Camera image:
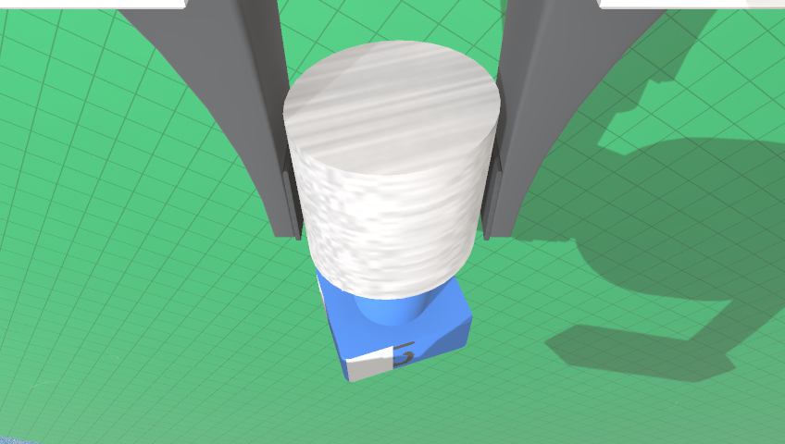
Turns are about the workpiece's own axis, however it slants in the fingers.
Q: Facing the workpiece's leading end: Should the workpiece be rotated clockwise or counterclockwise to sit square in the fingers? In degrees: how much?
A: counterclockwise, 18 deg
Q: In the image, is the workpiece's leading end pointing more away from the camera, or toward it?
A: away
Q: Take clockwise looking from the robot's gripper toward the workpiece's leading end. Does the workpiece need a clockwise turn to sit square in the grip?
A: yes
